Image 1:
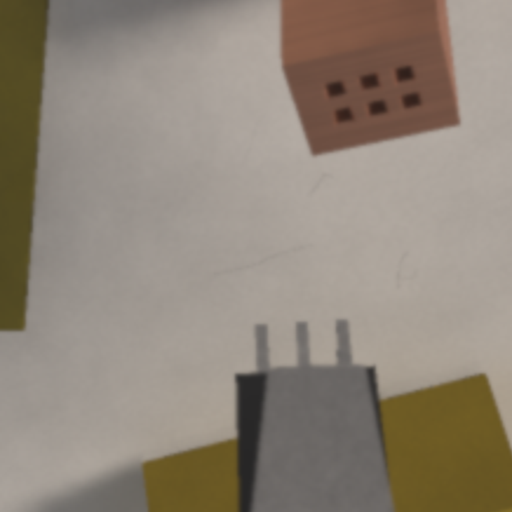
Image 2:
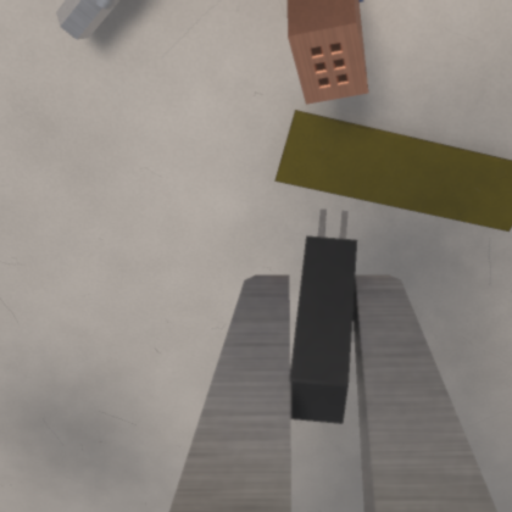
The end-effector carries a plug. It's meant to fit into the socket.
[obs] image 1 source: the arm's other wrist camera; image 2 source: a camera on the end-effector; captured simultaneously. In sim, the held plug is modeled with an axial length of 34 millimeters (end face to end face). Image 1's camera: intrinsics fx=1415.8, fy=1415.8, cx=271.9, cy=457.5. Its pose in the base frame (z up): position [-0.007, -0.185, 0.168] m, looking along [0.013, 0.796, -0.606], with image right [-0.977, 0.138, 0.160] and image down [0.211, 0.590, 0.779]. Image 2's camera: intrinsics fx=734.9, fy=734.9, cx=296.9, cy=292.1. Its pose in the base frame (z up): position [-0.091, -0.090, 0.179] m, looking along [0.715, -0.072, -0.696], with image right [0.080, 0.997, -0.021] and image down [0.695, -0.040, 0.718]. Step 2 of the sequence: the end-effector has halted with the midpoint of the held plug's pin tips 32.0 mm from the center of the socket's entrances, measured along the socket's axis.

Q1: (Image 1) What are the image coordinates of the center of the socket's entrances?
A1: [373, 96]

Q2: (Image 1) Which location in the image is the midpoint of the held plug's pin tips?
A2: [302, 340]

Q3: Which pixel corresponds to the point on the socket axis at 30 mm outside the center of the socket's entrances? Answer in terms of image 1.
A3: [388, 323]

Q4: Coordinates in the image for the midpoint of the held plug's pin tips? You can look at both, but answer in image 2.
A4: [333, 226]

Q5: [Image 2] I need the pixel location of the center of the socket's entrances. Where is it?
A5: [329, 65]

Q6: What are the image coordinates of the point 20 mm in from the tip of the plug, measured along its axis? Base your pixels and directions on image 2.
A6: [324, 324]

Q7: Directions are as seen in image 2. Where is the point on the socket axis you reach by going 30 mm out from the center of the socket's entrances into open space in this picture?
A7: [337, 186]

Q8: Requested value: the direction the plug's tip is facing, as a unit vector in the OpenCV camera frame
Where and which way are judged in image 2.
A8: [0.09, -0.79, 0.60]

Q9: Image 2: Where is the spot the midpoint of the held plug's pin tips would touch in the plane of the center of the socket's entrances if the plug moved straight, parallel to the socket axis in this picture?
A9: [326, 98]

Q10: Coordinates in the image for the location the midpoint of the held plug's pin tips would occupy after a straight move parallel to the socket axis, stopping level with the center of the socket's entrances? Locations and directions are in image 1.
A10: [297, 96]

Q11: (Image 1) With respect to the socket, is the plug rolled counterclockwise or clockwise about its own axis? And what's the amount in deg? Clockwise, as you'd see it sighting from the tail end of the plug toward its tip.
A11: 13 degrees clockwise

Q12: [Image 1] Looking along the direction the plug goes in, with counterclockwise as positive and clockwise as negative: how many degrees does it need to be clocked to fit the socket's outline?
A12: 13°

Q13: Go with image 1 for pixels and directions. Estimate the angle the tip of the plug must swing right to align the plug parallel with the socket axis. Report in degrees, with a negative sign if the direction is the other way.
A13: 2

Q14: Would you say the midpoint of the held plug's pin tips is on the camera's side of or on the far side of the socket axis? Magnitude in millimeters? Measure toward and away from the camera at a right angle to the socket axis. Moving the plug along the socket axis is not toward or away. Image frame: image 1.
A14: 1 mm to the camera's side

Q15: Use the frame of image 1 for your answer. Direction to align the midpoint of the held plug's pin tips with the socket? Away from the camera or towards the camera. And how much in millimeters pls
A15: 1 mm away

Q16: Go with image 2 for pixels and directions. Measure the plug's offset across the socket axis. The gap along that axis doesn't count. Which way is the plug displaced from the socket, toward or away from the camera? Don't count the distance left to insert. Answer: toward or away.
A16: away

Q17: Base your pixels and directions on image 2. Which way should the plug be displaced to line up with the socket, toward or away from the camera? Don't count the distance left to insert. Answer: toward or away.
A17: toward
